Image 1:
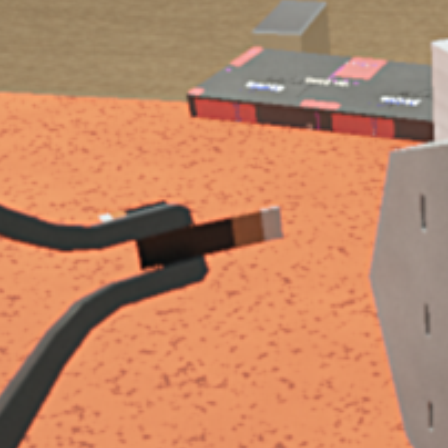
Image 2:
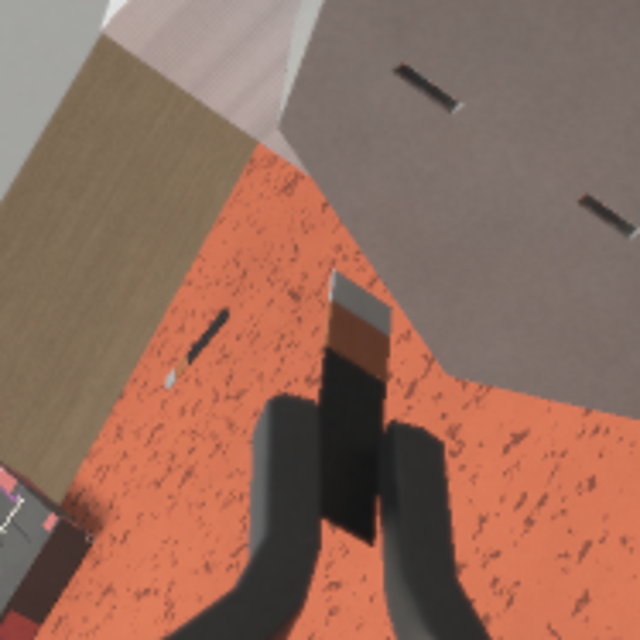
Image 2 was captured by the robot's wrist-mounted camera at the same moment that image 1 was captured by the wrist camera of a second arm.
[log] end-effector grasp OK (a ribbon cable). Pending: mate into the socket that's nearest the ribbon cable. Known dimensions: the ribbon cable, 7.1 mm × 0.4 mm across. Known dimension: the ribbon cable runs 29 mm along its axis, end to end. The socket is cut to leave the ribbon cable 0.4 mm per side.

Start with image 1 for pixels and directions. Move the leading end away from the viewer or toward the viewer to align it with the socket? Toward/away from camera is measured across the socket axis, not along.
Toward

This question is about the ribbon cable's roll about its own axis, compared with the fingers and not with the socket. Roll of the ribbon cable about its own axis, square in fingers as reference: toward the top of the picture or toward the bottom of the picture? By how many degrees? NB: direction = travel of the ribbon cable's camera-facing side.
Down, 21°

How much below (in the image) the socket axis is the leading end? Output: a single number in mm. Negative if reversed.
-4.6

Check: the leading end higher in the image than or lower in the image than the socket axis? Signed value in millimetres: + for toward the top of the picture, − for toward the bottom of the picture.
4.6

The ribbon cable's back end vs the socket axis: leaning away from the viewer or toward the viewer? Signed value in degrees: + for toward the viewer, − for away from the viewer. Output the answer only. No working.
0

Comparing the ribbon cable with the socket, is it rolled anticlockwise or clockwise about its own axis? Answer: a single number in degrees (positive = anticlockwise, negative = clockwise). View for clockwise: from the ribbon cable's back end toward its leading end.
-1
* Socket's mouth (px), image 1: (422, 212)
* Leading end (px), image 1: (281, 222)
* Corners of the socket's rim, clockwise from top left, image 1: (420, 194), (423, 196), (424, 230), (422, 228)
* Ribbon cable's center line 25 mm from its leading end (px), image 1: (157, 249)
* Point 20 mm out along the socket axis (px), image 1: (335, 233)
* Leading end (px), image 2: (362, 289)
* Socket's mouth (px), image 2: (428, 88)
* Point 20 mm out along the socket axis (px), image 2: (422, 211)
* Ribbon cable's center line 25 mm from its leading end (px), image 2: (343, 493)
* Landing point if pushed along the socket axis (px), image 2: (378, 102)
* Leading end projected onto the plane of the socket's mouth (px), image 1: (411, 192)
